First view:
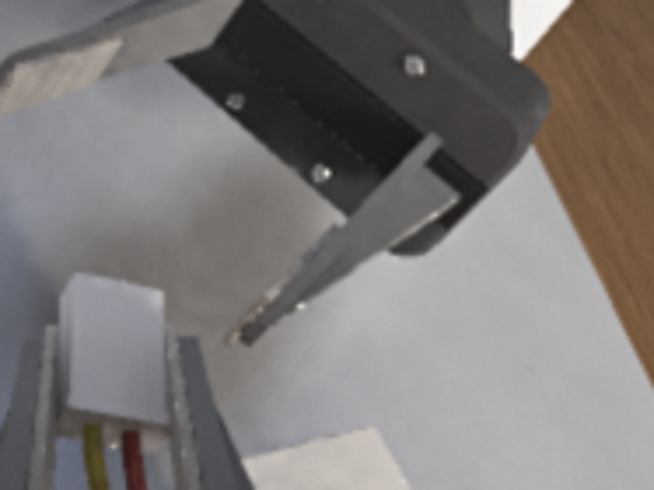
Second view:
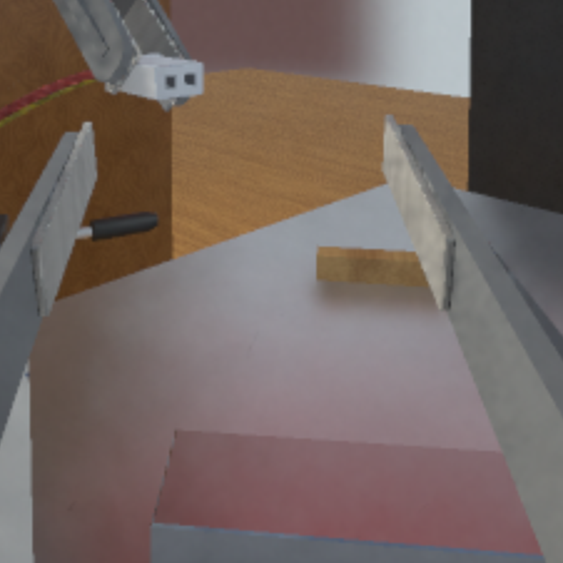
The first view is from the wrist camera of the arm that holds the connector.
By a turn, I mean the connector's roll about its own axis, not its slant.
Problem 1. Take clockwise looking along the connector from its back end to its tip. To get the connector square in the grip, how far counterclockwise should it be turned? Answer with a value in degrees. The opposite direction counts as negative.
21.6

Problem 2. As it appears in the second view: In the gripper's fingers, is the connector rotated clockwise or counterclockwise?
Counterclockwise

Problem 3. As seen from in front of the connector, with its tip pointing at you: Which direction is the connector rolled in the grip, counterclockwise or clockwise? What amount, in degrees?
Counterclockwise, 21.6°

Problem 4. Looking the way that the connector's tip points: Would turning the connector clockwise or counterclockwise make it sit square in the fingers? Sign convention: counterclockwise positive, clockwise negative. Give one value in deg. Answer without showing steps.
21.6
